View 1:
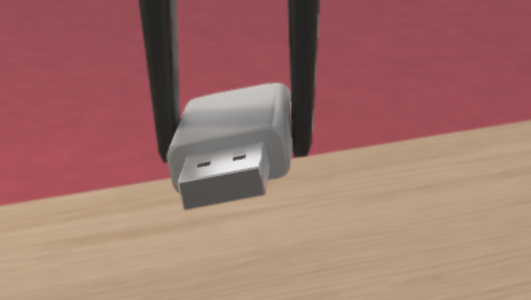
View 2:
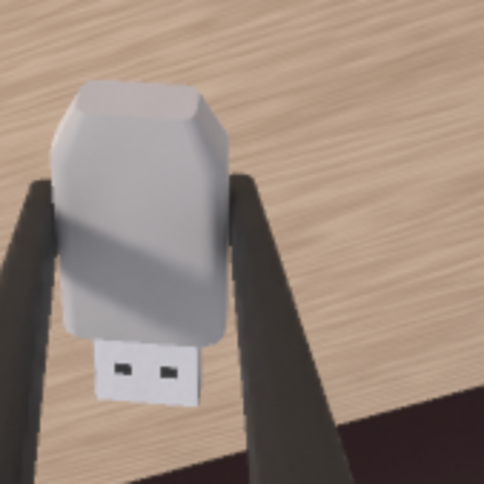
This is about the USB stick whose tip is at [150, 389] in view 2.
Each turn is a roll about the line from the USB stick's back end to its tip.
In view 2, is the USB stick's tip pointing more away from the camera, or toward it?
away

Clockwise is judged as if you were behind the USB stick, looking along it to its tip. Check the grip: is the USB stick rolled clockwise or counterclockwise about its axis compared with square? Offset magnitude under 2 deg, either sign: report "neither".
clockwise

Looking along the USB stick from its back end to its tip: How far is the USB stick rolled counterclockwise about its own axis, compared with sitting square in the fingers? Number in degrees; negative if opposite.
-8.6

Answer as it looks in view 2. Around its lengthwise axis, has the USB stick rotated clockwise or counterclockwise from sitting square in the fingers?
clockwise
